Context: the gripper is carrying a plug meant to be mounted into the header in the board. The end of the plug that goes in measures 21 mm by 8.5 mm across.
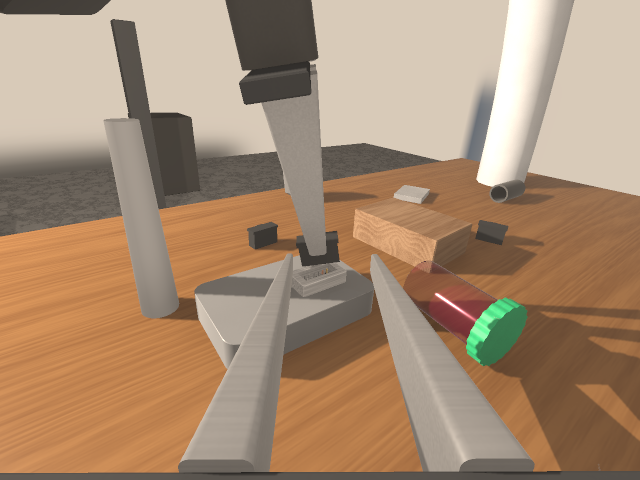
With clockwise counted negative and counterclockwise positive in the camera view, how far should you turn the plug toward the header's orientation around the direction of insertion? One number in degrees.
+34°
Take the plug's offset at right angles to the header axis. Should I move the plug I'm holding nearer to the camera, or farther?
I should move it nearer.
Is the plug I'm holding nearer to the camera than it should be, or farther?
It's farther than it should be.
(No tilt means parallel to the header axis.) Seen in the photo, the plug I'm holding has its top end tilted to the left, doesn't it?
Yes
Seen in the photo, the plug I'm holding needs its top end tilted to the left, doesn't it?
No
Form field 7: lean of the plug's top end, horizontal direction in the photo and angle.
Left, 10°
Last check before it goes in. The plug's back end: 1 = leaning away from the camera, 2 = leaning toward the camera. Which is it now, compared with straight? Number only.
2
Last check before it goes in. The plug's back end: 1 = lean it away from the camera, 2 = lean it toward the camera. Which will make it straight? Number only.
1
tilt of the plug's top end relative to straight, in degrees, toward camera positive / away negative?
+8°
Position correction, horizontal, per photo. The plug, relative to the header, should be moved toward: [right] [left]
Left
